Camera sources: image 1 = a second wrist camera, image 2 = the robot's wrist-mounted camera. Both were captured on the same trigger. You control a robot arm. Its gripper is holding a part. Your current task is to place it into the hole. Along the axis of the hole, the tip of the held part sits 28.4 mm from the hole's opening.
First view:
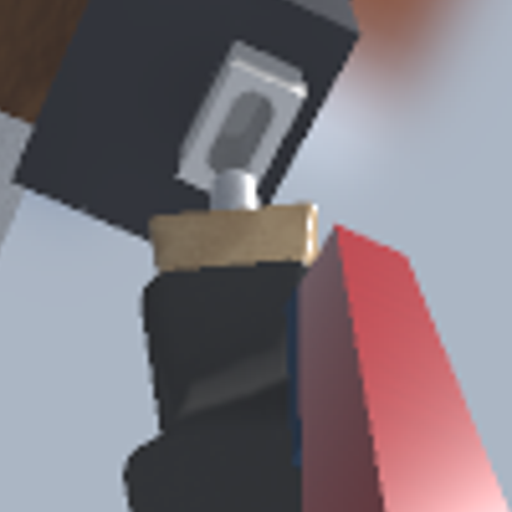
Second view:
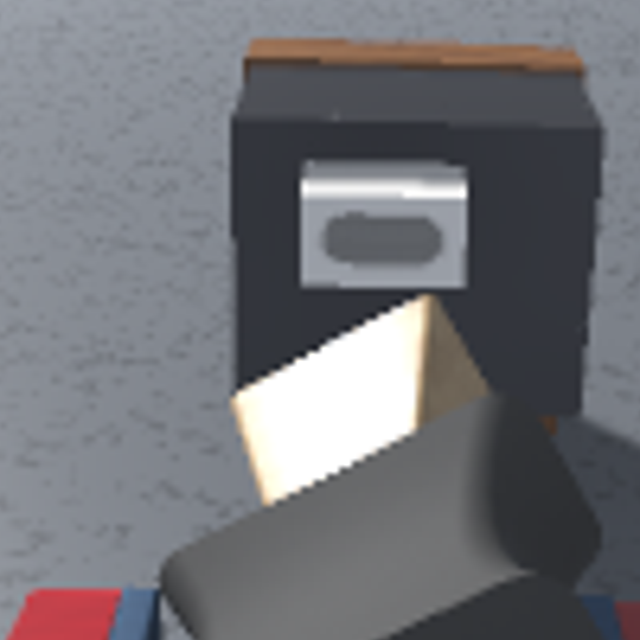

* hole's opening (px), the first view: [240, 137]
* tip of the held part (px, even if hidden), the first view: [236, 218]
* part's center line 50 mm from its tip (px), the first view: [250, 479]
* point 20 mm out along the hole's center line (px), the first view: [237, 192]
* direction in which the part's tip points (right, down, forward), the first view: [-0.07, -0.45, 0.89]
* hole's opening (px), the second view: [382, 242]
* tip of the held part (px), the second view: [379, 345]
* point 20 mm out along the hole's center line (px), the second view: [381, 310]
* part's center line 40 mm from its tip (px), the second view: [378, 558]
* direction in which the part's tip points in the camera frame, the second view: [-0.04, -0.40, 0.92]
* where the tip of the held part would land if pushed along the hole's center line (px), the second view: [381, 242]
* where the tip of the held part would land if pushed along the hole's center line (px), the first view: [240, 136]
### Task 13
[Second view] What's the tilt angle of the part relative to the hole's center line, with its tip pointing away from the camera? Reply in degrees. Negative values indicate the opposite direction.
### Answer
+2
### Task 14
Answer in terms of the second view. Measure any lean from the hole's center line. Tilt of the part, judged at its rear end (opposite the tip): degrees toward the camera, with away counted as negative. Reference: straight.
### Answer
2°
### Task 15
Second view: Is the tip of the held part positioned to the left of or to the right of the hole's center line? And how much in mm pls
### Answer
left, 0.1 mm
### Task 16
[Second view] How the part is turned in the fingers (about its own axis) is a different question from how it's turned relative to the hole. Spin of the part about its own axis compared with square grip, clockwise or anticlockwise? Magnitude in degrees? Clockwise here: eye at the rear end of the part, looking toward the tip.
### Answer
anticlockwise, 31 degrees
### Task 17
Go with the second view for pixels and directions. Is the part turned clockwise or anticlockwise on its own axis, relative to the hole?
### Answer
anticlockwise
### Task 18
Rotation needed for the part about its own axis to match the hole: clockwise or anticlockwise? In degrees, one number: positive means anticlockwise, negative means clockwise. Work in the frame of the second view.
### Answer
-31
